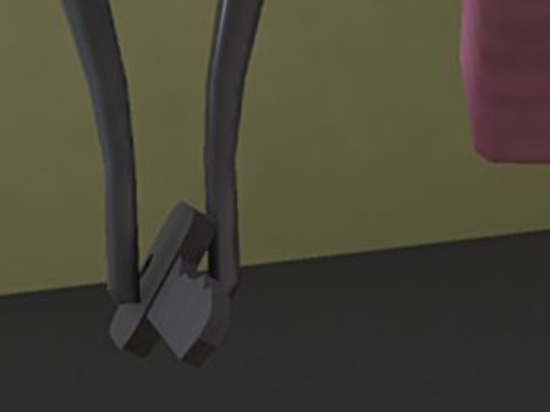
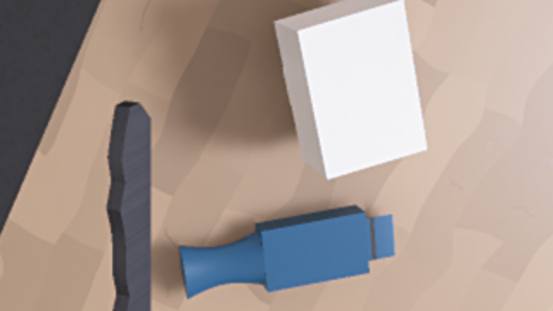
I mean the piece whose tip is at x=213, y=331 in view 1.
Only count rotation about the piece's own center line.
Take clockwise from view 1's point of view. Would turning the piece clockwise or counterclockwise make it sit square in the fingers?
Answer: Counterclockwise
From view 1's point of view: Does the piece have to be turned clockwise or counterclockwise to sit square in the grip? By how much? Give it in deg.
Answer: 30.1° counterclockwise
